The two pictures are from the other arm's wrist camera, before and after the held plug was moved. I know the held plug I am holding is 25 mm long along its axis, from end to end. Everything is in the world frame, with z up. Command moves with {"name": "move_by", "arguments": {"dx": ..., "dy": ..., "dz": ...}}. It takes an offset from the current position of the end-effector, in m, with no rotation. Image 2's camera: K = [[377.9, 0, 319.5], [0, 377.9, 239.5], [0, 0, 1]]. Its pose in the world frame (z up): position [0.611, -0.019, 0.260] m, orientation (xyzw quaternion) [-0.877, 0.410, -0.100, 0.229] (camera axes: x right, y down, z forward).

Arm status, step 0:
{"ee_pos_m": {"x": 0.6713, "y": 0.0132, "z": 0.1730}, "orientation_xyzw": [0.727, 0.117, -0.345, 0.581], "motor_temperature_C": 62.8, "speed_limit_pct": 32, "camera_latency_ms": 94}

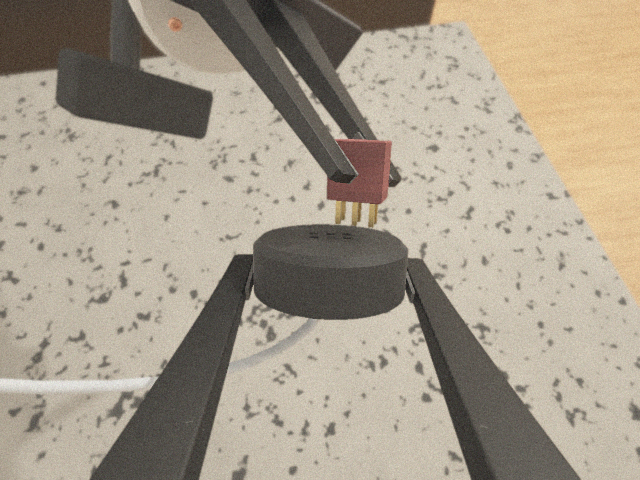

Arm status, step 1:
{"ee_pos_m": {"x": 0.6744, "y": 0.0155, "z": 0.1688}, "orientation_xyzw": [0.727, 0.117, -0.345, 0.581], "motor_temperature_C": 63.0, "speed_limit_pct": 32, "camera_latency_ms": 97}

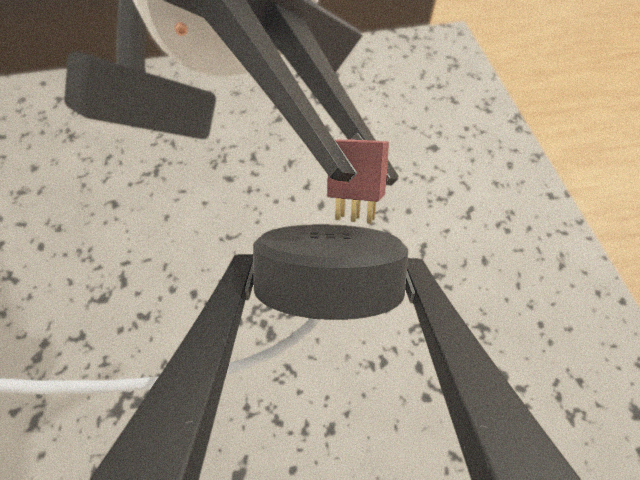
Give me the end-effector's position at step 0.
{"x": 0.6713, "y": 0.0132, "z": 0.1730}
